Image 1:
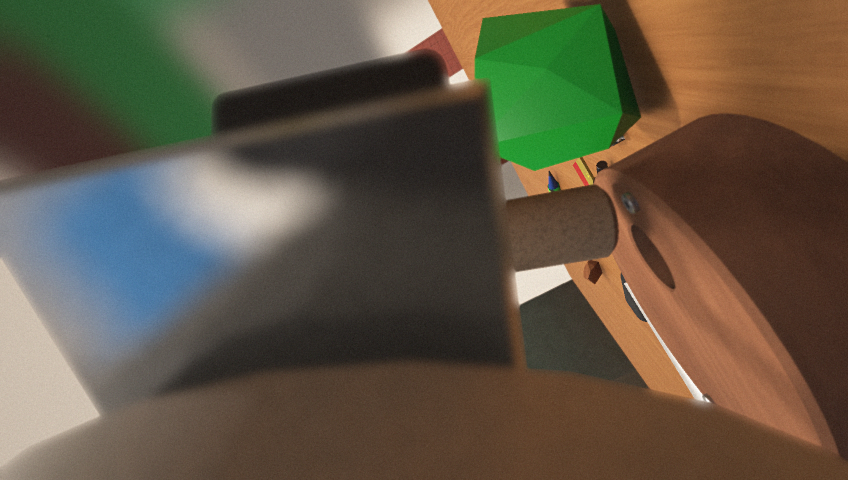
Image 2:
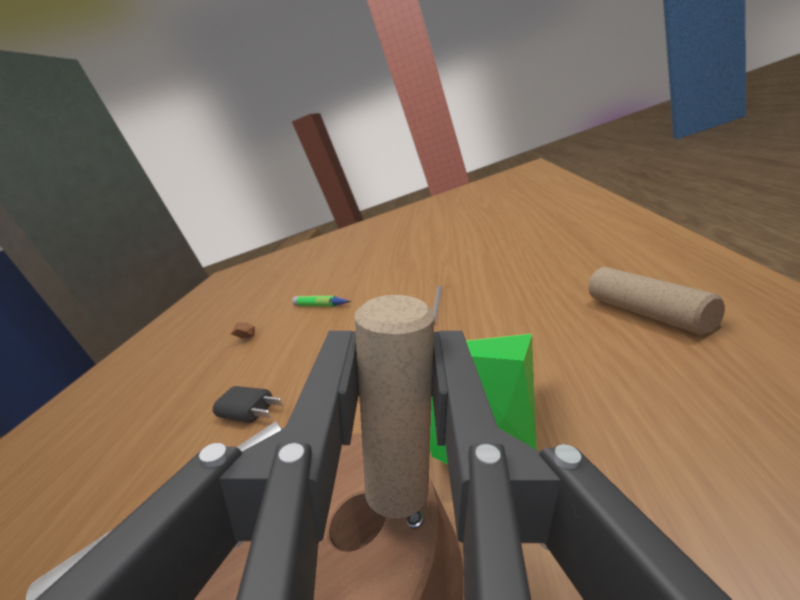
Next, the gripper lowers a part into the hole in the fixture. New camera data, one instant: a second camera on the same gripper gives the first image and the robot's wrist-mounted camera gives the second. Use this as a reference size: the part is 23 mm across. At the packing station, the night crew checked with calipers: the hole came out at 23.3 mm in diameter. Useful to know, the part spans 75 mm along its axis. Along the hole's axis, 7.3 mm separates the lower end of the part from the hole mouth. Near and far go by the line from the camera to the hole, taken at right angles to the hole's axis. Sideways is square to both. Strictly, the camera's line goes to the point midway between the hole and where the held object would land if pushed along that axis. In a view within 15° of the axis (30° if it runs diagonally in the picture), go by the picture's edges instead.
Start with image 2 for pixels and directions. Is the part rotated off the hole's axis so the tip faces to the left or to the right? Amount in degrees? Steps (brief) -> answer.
Tip at (396, 493)
50 mm back along its center line: (395, 379)
If it were straight, that would be at (341, 388)
The difference has a component of 48.7 px to the right
At about 3.21 px/mm, that's 48.7 / 3.21 = 15.2 mm
Its back end leans asin(15.2 / 50) = 18° that way, so its tip points to the left
=> 18° left
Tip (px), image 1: (605, 219)
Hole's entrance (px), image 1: (650, 257)
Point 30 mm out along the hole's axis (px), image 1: (563, 299)
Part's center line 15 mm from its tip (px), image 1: (556, 228)
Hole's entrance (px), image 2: (356, 519)
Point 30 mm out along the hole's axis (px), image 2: (323, 464)
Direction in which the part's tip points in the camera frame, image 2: [0.00, 0.91, 0.41]
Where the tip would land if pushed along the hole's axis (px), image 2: (403, 506)
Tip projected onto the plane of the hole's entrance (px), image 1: (628, 208)

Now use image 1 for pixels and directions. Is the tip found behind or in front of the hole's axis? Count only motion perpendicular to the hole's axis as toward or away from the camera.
In front

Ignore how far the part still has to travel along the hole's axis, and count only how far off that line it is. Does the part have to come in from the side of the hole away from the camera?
No

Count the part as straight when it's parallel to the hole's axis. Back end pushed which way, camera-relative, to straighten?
Away from the camera.

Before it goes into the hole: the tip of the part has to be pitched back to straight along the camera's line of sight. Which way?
Toward the lens
